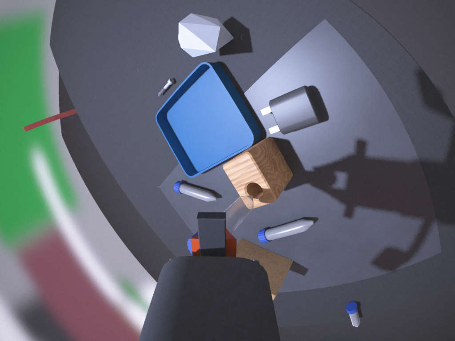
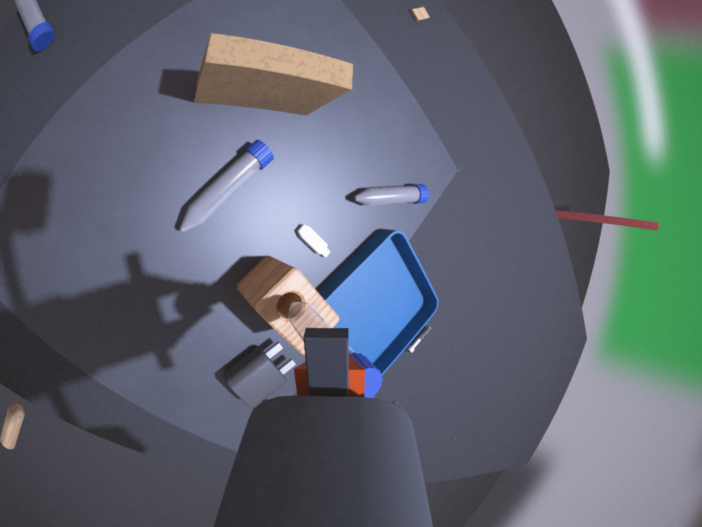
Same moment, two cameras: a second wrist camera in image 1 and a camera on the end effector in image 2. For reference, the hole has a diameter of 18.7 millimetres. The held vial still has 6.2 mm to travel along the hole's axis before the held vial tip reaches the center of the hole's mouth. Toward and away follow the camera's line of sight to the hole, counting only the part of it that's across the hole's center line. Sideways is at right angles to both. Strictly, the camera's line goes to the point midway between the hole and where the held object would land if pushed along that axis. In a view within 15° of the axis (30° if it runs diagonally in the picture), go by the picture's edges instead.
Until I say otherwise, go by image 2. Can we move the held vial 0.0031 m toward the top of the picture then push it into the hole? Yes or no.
No. That move goes the wrong way. Swing the held vial's rear end 4 degrees to the right and 7 degrees toward the top of the picture, pivoting on its tip. Shift the held vial 0.0031 m toward the bottom of the picture. Then slide it straight in.
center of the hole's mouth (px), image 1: [253, 191]
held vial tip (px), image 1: [251, 197]
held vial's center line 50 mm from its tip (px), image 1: [226, 223]
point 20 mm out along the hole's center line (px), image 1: [244, 201]
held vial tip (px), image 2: [293, 304]
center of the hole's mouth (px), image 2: [290, 306]
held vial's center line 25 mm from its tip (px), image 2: [307, 322]
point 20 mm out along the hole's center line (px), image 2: [303, 315]
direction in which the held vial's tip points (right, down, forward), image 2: [-0.48, -0.29, 0.83]
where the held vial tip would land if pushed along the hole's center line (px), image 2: [289, 302]
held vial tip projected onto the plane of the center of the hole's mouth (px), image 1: [254, 194]
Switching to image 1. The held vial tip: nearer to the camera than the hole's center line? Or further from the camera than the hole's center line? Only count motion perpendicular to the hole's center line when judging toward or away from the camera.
further
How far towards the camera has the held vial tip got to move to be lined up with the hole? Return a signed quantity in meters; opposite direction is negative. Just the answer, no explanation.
+0.0025
